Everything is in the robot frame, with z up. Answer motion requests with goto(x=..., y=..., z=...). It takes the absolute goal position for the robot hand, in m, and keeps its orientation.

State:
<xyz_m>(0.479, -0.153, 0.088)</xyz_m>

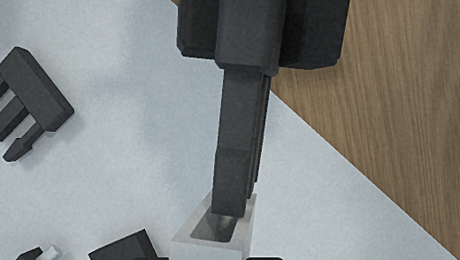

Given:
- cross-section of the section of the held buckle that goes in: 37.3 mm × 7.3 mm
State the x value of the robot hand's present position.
0.479 m

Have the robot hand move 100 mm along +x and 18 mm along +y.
goto(x=0.579, y=-0.135, z=0.088)
